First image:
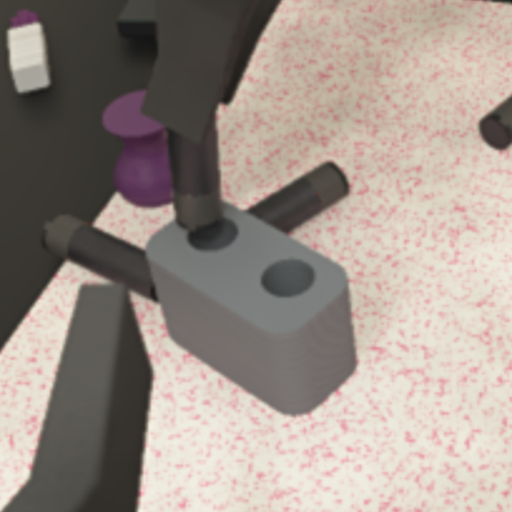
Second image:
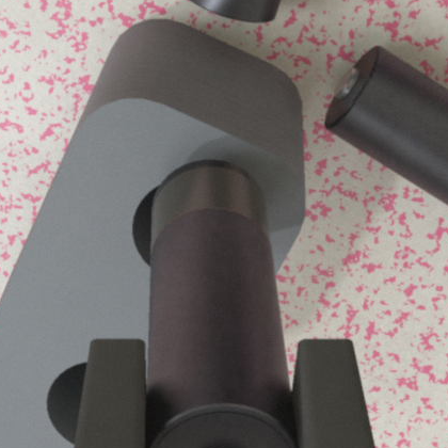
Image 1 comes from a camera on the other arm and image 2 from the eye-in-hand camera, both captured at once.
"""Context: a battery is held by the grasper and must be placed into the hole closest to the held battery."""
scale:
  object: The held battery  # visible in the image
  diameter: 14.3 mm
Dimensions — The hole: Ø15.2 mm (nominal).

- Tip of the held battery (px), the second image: x=209, y=209
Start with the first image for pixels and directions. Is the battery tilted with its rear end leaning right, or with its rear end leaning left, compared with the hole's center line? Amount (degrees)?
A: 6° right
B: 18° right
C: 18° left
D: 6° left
A
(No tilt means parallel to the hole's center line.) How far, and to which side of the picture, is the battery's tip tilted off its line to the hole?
6° to the left
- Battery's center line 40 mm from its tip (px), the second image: x=219, y=402
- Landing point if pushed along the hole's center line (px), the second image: x=210, y=198
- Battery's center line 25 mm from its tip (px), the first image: x=193, y=147
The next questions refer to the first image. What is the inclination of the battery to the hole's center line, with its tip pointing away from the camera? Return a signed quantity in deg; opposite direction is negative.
-2
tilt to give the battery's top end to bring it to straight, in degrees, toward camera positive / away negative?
+2°
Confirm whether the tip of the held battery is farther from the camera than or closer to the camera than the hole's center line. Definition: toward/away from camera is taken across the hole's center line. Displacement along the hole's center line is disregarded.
Farther
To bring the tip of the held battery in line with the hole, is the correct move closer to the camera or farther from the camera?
Closer
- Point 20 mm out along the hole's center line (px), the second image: x=178, y=305
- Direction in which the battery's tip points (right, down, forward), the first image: [-0.03, 0.80, 0.60]
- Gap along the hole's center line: 0.0034 m
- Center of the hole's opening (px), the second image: x=190, y=231
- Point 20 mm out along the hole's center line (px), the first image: x=201, y=181
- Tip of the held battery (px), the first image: x=199, y=217
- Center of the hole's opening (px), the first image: x=212, y=233
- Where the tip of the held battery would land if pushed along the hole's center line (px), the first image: x=200, y=225
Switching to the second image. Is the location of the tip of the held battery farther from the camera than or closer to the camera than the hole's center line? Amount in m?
Closer, 0.0051 m
